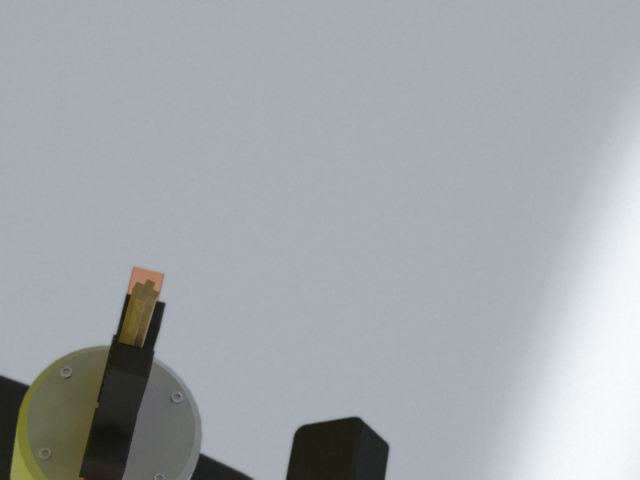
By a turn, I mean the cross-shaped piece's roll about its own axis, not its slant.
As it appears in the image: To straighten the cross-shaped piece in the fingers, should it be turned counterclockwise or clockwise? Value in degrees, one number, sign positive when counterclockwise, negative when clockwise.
15.3
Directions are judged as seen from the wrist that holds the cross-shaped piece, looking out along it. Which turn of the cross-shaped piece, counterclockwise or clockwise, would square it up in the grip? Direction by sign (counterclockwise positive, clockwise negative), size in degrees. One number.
-15.3
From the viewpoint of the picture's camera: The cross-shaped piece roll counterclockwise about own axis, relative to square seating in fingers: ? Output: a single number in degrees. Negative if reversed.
-15.3
